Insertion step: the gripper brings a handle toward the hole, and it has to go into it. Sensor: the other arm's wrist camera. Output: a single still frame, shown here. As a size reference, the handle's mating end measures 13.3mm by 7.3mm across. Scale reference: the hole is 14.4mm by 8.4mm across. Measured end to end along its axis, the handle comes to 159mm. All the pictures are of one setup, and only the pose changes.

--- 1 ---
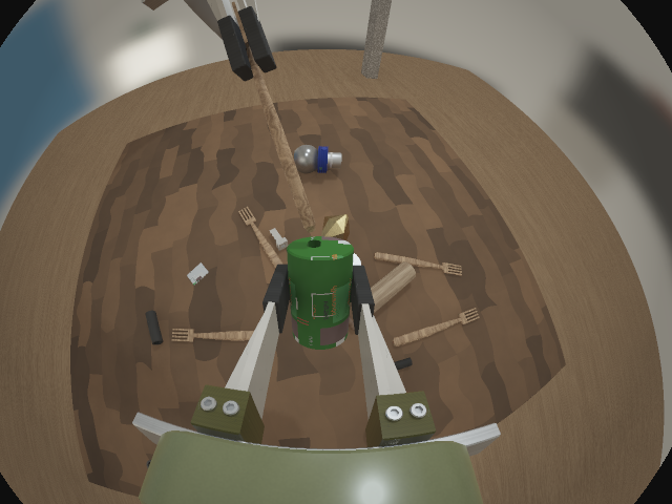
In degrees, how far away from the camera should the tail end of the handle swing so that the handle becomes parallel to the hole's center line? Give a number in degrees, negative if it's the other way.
-1
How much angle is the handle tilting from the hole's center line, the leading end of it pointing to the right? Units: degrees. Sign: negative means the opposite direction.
+19
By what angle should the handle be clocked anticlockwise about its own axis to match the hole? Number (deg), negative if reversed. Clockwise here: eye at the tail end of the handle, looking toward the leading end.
-9
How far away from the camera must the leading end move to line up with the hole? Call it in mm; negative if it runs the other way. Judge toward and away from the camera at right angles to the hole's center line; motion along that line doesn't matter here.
+3.7
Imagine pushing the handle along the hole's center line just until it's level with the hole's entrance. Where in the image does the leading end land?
[311, 245]
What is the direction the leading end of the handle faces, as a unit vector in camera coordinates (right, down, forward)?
[0.30, 0.88, 0.37]

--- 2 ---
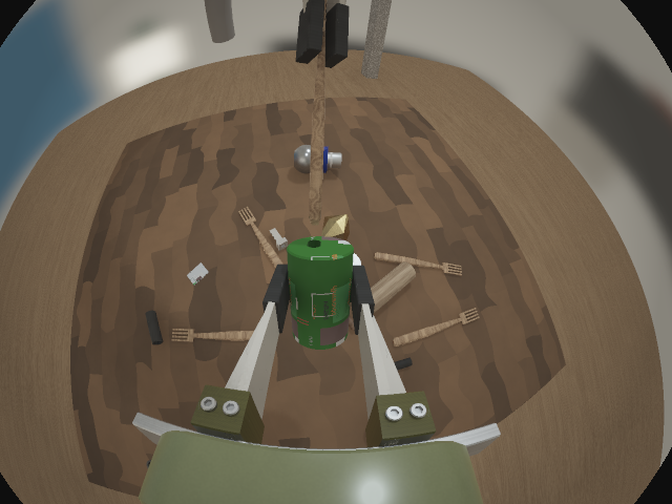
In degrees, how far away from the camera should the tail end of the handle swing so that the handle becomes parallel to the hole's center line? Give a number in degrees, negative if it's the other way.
-1
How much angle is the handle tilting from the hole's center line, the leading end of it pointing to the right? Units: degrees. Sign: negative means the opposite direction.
-1
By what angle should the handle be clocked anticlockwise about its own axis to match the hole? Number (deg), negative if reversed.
0
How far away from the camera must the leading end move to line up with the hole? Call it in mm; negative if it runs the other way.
-2.7
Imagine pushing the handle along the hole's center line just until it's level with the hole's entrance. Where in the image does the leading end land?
[315, 242]
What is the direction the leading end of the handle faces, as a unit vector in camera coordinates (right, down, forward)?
[-0.04, 0.93, 0.37]

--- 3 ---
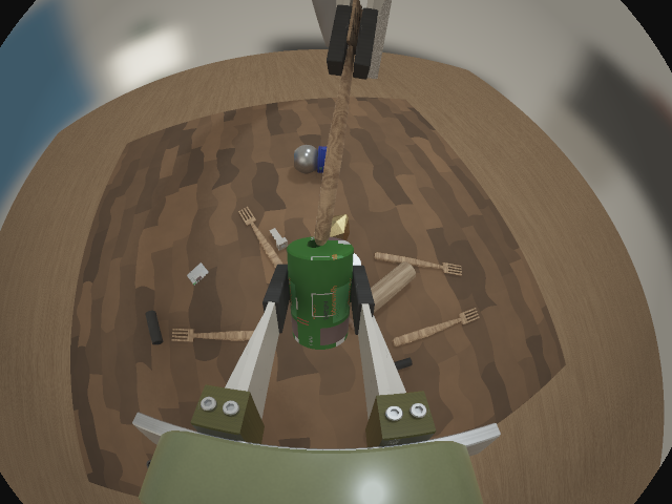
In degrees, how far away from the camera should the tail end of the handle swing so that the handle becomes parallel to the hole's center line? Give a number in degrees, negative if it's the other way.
-1
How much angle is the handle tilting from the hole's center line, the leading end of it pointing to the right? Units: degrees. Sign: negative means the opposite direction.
-8
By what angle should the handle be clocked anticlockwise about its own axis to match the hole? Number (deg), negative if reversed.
+19
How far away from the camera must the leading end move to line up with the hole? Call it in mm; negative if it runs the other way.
+5.3
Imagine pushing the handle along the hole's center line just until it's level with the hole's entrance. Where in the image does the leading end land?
[321, 246]
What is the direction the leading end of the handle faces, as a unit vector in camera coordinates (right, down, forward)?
[-0.15, 0.92, 0.37]

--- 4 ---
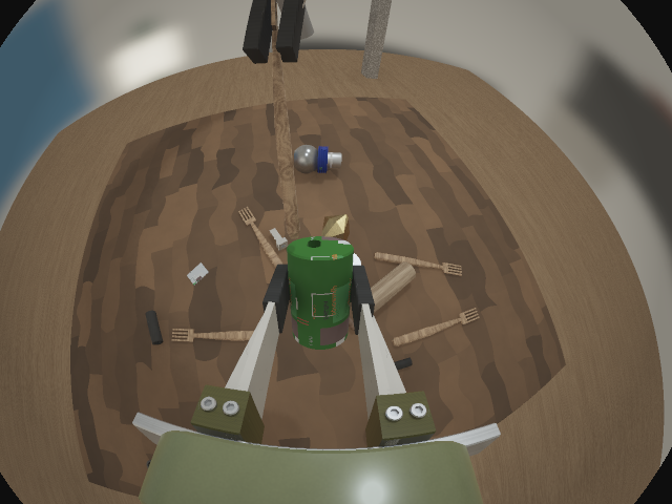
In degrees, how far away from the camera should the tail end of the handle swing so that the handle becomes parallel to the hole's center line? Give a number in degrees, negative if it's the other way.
+1
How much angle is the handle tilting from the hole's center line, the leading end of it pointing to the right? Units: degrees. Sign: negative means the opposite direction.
+5
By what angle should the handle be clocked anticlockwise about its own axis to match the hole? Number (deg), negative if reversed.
-5
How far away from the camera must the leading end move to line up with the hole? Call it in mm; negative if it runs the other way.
+9.3
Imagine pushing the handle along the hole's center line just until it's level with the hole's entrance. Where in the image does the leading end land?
[295, 249]
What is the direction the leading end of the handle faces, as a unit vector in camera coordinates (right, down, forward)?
[0.08, 0.91, 0.41]

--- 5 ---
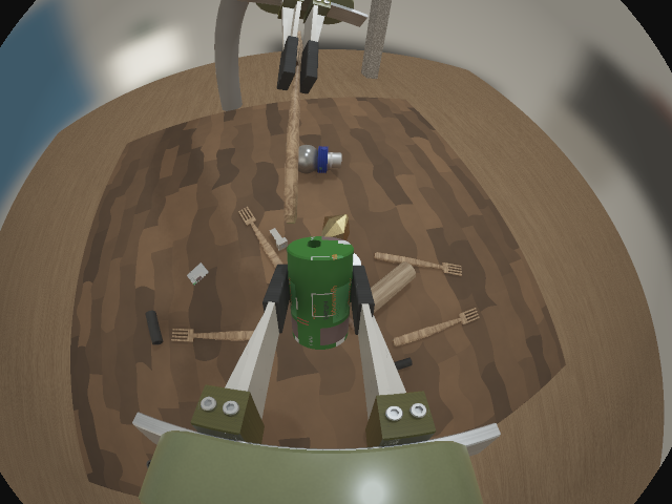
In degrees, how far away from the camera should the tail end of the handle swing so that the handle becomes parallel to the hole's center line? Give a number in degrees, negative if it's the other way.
-20
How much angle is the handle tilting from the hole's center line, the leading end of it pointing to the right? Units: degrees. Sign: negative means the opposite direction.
-1
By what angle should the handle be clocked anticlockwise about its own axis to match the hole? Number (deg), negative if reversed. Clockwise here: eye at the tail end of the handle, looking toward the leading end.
+2
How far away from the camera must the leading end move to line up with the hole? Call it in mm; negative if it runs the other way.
-2.0
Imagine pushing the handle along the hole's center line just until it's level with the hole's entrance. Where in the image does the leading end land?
[291, 243]
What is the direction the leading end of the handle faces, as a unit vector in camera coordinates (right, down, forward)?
[0.00, 1.00, 0.04]

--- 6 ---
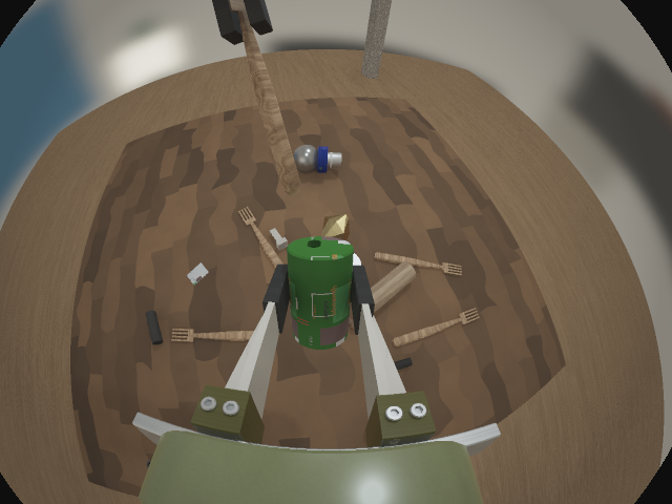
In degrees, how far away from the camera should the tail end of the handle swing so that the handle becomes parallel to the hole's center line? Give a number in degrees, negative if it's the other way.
+10
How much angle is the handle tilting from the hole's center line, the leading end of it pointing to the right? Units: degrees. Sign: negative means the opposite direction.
+15
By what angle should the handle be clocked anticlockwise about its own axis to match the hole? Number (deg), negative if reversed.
+27
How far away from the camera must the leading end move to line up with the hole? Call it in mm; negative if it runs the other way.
-8.0
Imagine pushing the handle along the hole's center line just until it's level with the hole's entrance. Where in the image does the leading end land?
[295, 240]
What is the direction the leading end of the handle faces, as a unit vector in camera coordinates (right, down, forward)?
[0.22, 0.80, 0.55]

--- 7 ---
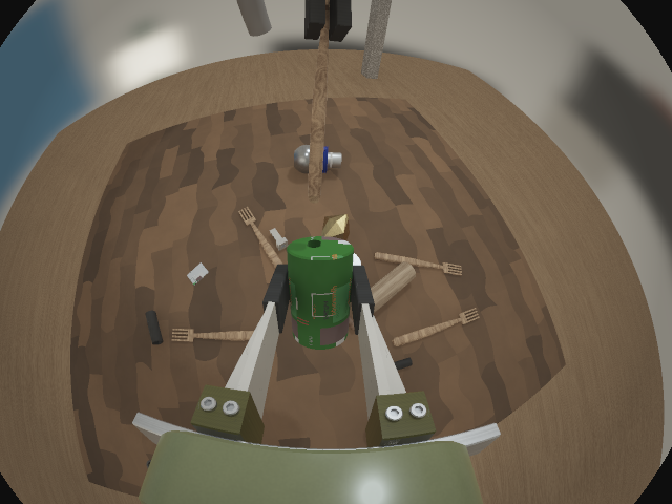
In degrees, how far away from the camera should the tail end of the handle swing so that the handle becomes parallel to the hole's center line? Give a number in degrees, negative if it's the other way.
-1
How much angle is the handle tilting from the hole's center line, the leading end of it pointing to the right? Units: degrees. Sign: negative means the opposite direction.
-2
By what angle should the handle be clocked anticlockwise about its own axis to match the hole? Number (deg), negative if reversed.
+1
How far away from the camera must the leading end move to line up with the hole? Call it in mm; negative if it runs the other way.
+7.0
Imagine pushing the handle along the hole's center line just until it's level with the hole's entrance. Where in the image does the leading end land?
[314, 247]
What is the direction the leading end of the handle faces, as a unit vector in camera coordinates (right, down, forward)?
[-0.06, 0.93, 0.37]

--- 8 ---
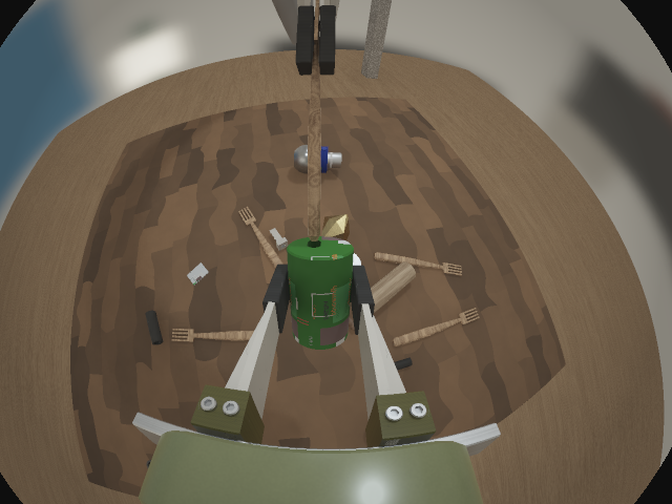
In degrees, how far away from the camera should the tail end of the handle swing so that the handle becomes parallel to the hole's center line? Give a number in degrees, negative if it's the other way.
0
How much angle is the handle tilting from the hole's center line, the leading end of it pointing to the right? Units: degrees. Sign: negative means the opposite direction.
0
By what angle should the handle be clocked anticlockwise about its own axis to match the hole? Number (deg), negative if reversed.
0
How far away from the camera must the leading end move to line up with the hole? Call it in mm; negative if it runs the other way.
0.0
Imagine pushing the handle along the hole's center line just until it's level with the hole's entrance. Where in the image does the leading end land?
[314, 243]
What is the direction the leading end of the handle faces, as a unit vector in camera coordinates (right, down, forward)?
[-0.02, 0.92, 0.39]
